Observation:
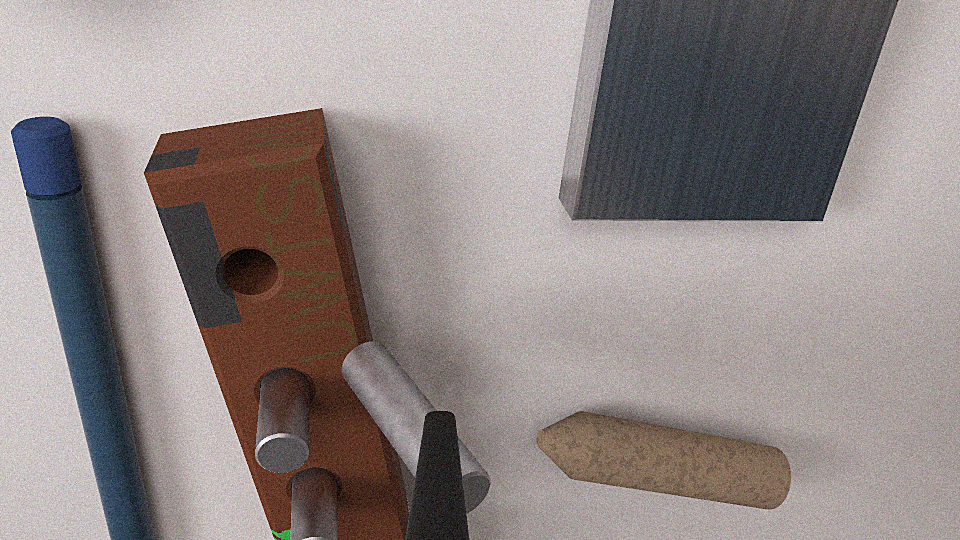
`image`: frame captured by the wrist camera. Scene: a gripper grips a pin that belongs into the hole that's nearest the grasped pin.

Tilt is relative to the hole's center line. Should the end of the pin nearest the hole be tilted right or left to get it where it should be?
right

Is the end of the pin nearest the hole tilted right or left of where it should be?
left

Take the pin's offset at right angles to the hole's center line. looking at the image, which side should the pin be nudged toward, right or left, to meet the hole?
left

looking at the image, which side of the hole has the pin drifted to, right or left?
right

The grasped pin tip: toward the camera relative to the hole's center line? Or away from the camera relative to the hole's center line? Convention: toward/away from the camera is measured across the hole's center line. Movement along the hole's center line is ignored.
Away

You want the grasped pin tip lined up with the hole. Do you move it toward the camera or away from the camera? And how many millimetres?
Toward, 12.8 mm

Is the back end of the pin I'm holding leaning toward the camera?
No.

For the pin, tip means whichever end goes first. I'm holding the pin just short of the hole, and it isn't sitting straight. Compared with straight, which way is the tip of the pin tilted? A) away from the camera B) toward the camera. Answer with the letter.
B

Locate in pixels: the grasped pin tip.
(363, 361)

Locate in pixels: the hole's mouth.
(250, 275)

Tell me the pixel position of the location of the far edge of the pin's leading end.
(362, 378)

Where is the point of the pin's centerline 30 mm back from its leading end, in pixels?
(450, 475)

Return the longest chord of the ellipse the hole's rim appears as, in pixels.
56 px

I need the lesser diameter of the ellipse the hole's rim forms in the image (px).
46 px

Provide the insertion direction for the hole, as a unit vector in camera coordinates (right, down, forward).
[-0.17, -0.50, 0.85]

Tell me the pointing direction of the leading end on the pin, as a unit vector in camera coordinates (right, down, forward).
[-0.54, -0.50, 0.68]

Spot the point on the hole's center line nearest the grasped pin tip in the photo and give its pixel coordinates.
(246, 299)

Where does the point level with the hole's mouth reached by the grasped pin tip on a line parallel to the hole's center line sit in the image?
(361, 335)
